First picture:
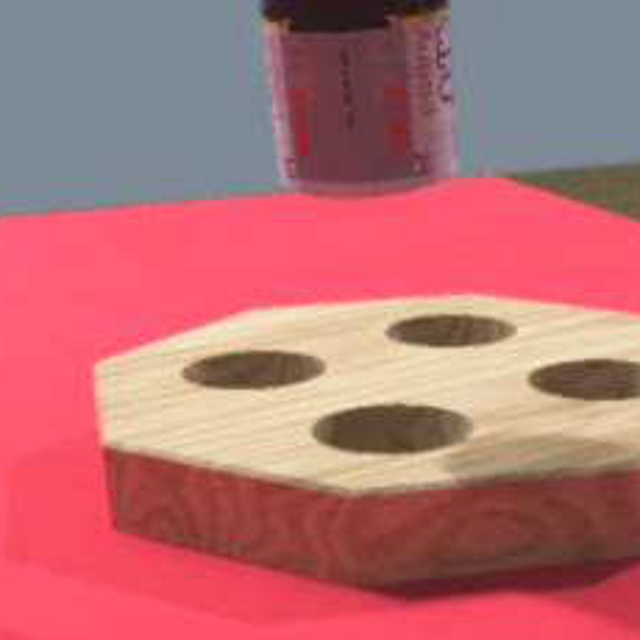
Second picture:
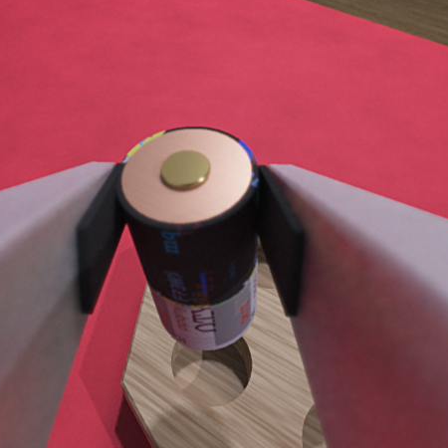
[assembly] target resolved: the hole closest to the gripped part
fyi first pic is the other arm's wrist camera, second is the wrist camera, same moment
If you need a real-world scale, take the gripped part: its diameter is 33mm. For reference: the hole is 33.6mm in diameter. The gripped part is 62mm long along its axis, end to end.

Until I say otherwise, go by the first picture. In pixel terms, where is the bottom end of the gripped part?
[369, 175]
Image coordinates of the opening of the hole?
[392, 428]
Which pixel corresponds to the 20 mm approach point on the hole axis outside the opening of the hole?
[388, 330]
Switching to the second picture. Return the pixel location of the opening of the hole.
[211, 360]
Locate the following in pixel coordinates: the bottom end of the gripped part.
[206, 298]
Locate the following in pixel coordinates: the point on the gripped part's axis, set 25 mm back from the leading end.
[199, 257]
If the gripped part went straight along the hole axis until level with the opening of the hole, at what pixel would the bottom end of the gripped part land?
[202, 357]
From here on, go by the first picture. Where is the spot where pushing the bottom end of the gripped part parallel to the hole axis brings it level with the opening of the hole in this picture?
[379, 432]
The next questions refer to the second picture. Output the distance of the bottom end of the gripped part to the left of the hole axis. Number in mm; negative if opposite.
3.9
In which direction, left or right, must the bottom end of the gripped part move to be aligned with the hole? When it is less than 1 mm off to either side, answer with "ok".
Right
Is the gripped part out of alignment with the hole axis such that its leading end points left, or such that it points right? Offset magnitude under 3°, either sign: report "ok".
Right
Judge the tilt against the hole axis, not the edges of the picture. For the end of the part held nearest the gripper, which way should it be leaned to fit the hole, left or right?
right
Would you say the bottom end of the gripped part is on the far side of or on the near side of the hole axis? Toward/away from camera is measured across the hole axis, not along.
Far side
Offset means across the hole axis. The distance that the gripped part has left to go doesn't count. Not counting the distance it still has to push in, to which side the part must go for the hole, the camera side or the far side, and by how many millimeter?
To the camera side, 0.7 mm.
